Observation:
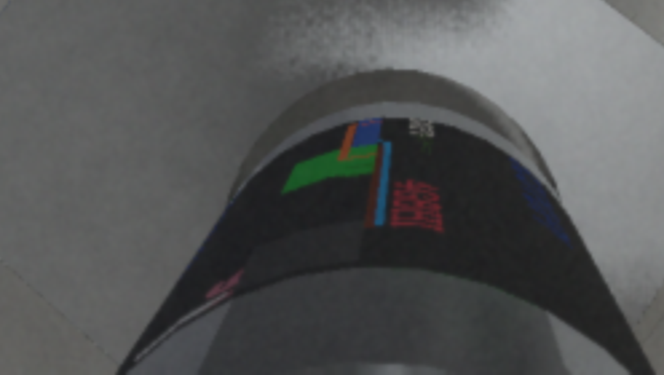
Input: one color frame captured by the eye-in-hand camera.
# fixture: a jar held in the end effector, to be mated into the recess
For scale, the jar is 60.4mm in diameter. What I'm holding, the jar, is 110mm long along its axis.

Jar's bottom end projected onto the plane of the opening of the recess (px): (396,265)
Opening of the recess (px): (394,253)
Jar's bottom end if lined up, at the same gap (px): (394,289)
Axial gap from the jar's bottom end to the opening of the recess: 17.1 mm
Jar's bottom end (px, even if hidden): (397,303)
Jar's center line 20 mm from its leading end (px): (394,359)
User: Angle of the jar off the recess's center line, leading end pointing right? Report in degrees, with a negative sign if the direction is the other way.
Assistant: 1
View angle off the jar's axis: 19°
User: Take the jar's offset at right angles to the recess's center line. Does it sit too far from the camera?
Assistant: Yes.
